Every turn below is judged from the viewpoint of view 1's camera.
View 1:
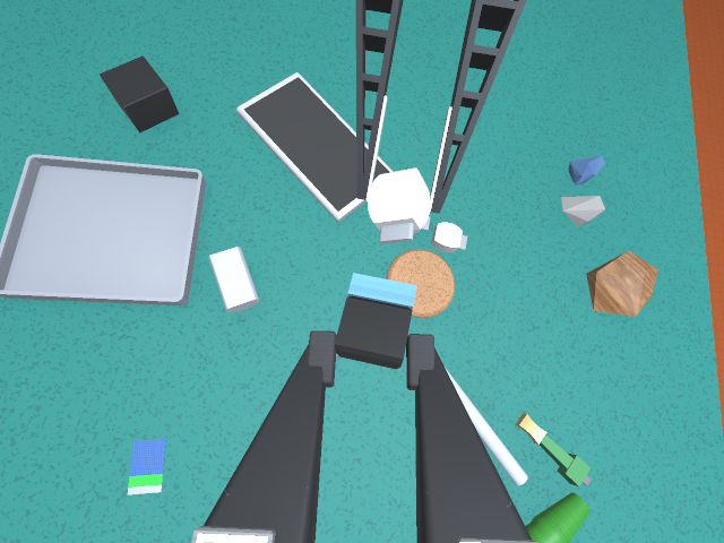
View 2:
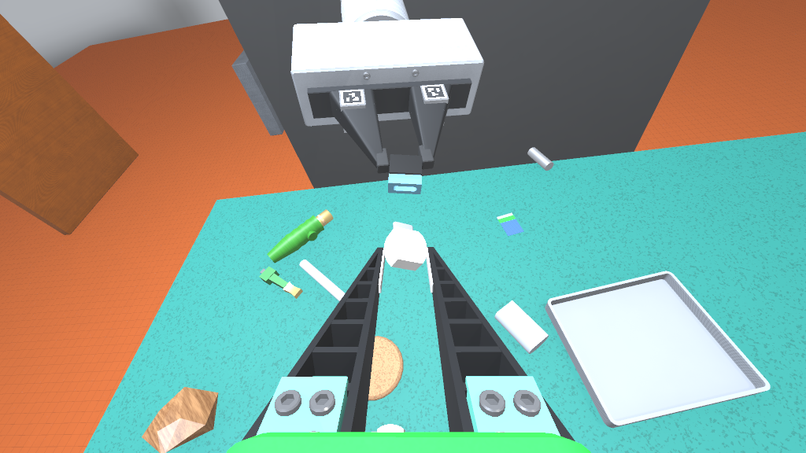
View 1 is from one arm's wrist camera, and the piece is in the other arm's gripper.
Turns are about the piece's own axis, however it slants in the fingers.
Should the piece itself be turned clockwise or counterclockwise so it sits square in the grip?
Clockwise
